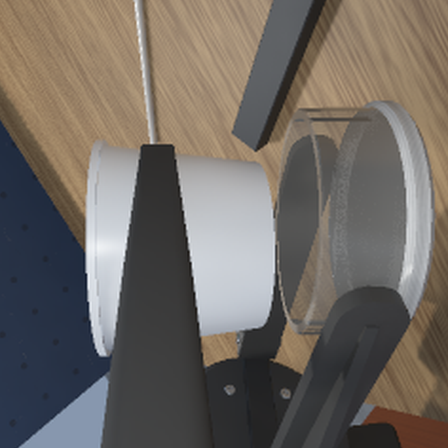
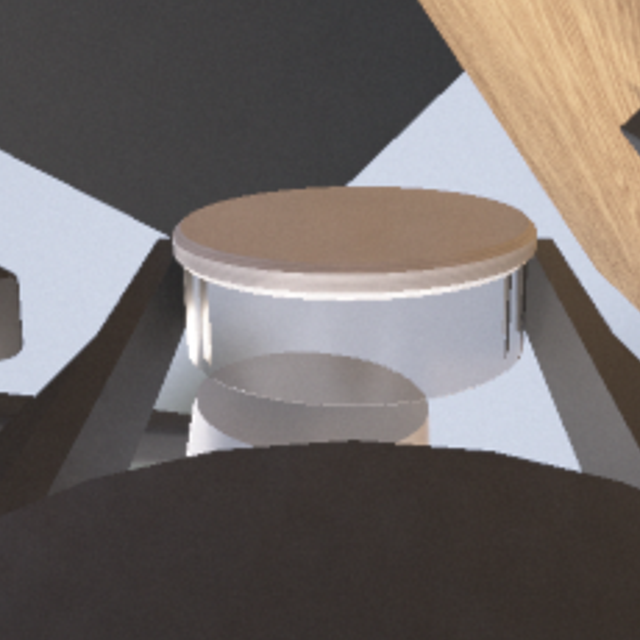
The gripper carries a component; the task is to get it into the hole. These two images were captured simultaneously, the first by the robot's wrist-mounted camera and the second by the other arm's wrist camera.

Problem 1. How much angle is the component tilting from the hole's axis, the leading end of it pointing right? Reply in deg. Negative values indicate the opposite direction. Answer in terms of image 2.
4
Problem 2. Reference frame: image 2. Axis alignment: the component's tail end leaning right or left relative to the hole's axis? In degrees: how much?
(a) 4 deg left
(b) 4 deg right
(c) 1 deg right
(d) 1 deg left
a
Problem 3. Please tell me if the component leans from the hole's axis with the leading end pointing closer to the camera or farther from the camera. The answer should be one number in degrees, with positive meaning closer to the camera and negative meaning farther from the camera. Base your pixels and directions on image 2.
2
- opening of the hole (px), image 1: (293, 222)
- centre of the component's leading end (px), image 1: (255, 244)
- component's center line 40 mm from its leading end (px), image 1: (111, 247)
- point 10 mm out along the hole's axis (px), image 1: (258, 222)
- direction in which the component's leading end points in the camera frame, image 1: [1.00, -0.02, 0.00]
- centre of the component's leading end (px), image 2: (312, 397)
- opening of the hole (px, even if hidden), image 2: (355, 339)
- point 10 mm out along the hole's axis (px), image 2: (356, 387)
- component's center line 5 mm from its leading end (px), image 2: (311, 420)
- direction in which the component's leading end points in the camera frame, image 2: [0.06, -0.94, -0.33]
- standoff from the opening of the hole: 11.6 mm
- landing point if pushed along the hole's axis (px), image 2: (311, 342)
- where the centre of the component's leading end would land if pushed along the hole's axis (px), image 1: (297, 244)
